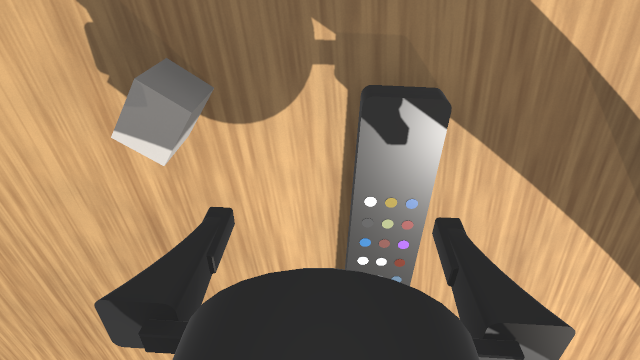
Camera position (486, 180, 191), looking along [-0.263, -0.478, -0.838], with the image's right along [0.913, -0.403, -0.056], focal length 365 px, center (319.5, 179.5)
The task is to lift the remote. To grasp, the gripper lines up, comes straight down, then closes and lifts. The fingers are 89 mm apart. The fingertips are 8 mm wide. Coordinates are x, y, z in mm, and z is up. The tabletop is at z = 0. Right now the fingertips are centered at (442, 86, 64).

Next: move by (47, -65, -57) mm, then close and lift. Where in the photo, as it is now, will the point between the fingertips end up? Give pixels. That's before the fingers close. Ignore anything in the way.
(444, 217)

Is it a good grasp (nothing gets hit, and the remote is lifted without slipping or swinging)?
No

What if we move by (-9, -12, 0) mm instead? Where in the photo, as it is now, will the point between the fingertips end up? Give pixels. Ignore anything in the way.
(324, 244)

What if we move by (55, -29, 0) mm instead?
(472, 232)
